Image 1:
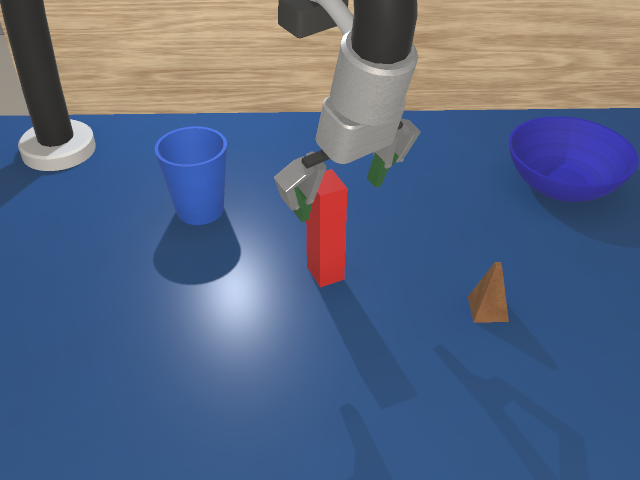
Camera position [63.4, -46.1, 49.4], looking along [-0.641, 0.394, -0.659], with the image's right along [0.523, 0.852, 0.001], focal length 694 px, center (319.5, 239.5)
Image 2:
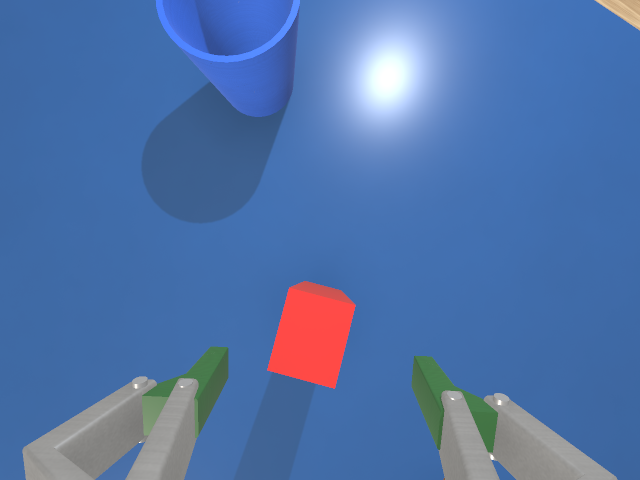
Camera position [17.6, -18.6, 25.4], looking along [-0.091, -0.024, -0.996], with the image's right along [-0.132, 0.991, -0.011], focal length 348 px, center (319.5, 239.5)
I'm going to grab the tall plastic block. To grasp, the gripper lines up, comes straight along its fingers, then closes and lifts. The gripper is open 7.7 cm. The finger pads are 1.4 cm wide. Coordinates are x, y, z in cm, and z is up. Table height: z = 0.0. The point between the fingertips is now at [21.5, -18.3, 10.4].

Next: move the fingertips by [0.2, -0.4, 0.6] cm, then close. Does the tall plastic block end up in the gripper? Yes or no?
Yes

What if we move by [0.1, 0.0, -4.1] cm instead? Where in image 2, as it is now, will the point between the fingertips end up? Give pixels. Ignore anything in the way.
[320, 347]

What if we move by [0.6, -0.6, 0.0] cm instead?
[303, 379]

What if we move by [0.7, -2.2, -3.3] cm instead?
[276, 358]

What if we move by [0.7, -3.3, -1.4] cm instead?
[246, 365]

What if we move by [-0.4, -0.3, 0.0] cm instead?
[314, 356]

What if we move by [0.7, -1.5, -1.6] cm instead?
[287, 369]

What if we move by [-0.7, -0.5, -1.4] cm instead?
[312, 341]

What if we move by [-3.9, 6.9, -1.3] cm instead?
[479, 294]
